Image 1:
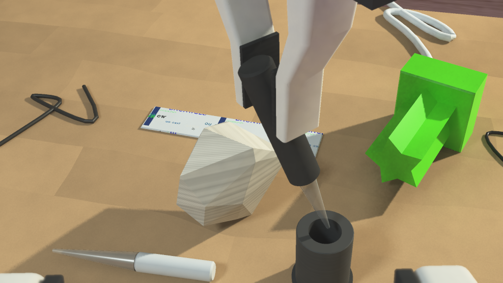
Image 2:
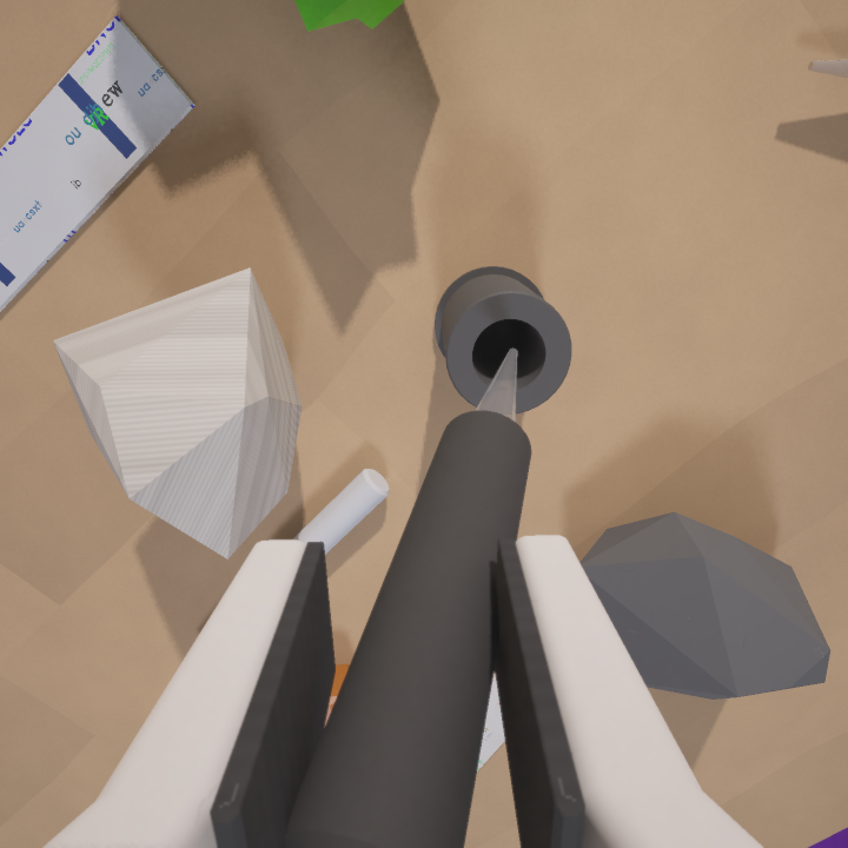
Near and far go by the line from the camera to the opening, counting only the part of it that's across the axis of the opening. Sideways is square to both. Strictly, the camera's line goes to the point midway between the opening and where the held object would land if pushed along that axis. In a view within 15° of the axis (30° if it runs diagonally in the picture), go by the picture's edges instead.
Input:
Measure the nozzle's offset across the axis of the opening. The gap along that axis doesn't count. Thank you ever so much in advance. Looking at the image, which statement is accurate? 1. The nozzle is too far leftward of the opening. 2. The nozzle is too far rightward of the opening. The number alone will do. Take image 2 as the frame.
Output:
2
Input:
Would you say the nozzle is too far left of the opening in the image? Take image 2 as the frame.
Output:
No
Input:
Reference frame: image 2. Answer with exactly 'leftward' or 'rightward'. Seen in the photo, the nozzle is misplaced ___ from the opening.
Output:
rightward
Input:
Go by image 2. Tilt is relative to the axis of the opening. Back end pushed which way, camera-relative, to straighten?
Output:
Toward the camera.
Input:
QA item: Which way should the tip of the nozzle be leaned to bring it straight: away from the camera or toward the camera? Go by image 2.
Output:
The tip should be leaned 4.3° away from the camera.
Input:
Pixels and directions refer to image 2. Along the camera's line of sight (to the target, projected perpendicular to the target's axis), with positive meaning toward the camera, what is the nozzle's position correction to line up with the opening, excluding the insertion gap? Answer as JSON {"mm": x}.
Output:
{"mm": -1}
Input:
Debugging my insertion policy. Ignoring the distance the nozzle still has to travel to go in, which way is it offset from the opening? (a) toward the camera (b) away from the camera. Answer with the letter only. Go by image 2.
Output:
a
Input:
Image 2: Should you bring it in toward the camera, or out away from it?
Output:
Out away from it
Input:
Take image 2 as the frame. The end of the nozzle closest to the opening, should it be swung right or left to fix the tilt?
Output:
It should be swung left.
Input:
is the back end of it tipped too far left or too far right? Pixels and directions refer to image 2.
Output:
left
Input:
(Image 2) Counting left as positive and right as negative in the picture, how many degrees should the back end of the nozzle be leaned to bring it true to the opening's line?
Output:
-19.9°
